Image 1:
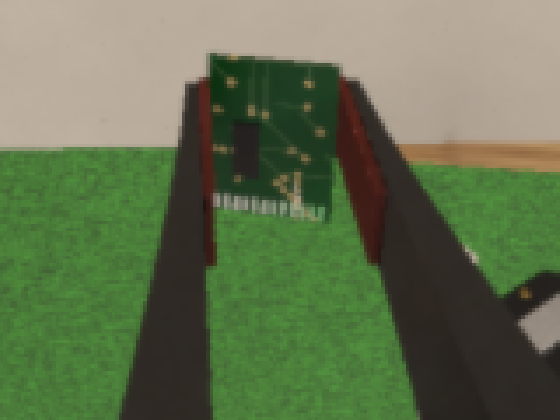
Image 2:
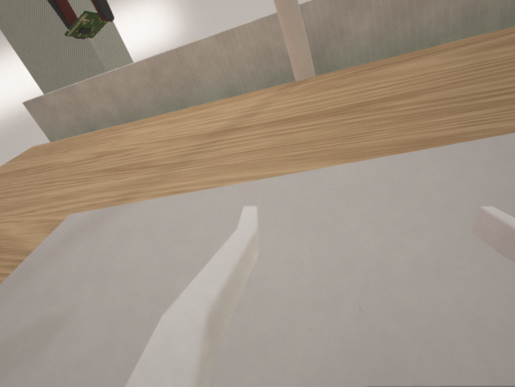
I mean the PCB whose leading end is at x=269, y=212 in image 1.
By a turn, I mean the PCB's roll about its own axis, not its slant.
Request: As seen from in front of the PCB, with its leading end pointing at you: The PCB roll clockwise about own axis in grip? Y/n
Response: No
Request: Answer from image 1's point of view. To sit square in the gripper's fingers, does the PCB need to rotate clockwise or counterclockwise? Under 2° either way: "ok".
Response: Counterclockwise
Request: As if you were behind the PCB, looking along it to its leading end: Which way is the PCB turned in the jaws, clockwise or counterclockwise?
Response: Clockwise
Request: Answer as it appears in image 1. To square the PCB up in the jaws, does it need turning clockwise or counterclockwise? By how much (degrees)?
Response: Counterclockwise, 11.3°
